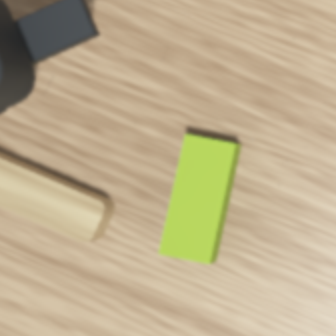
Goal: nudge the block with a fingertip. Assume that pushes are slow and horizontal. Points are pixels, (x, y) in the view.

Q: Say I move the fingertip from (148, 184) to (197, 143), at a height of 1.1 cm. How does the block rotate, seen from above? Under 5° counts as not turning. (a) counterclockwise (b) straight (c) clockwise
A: c
